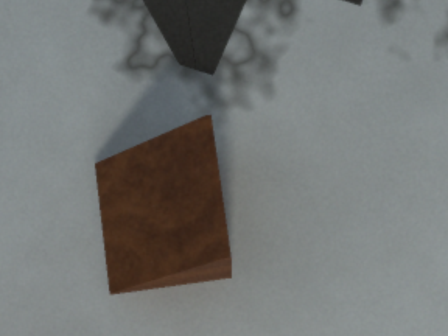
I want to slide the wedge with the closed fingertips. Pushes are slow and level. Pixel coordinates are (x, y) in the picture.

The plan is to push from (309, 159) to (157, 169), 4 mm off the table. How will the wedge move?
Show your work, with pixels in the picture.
In the picture, it goes mostly left.
The center of mass is at (178, 209). Projected to the push's height, it's at (179, 216).
The push's line passes above the center of mass.
Pushing left, above the center of mass, turns it counterclockwise.
Answer: It slides, and turns counterclockwise by about 50° (seen from above).
